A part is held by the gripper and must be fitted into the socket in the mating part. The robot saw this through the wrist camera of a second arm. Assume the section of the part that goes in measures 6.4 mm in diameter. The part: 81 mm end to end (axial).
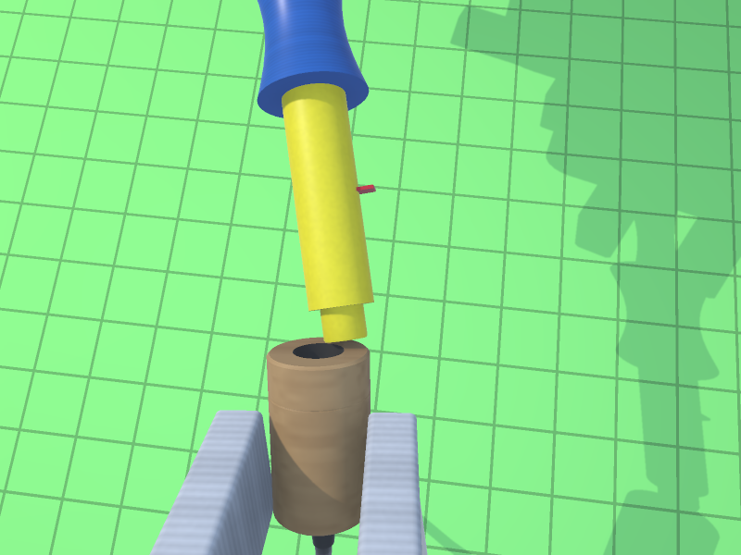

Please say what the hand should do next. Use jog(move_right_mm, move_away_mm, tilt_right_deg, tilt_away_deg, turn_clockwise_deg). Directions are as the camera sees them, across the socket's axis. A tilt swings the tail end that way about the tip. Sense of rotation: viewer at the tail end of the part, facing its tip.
jog(-4.0, -1.9, 6, -14, 0)
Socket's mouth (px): x=318, y=350
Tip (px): x=346, y=339
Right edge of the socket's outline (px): x=344, y=349
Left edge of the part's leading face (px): x=324, y=342
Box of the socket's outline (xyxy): [292, 343, 344, 358]
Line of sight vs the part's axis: 87 deg
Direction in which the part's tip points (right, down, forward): [0.14, 0.99, -0.06]
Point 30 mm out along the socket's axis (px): x=312, y=132
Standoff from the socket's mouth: 0.9 mm
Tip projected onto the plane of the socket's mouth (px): x=346, y=345
